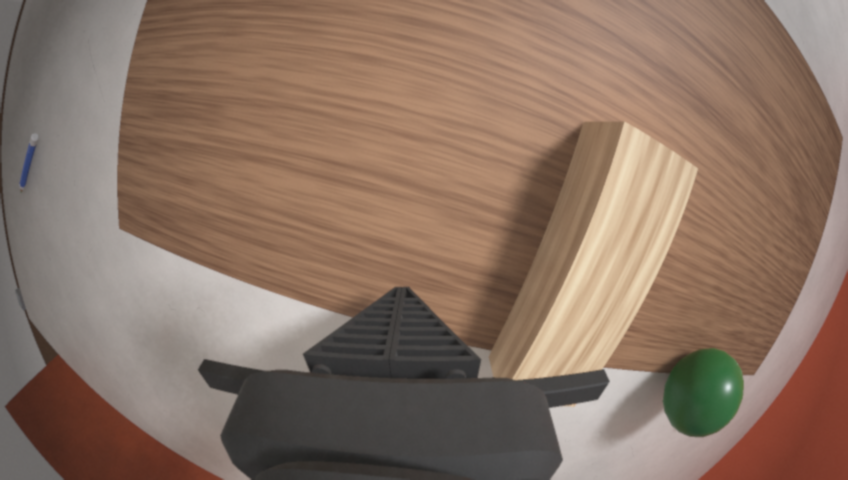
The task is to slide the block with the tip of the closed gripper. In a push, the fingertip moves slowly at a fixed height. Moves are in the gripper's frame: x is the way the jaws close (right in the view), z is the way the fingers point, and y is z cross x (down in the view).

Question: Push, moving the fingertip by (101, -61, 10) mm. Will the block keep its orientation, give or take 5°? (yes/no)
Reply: no
